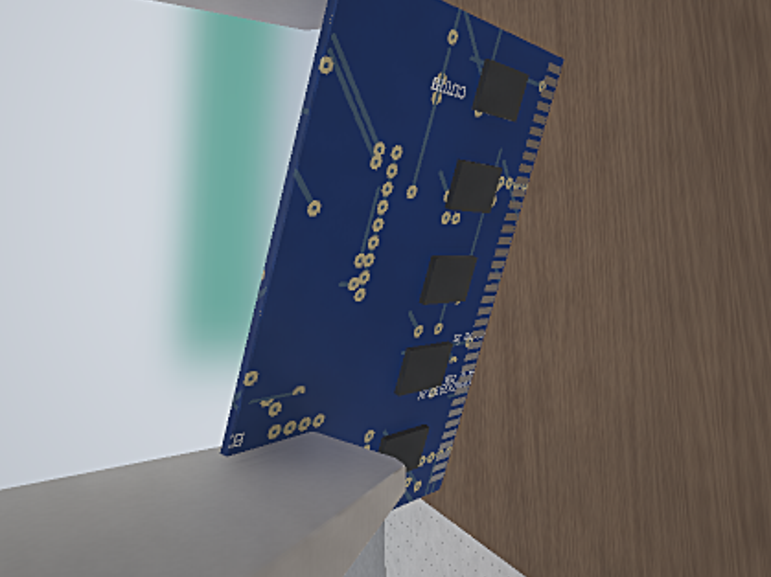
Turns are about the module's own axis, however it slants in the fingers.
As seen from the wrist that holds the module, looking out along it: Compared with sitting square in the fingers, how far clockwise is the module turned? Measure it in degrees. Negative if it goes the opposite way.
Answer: 18
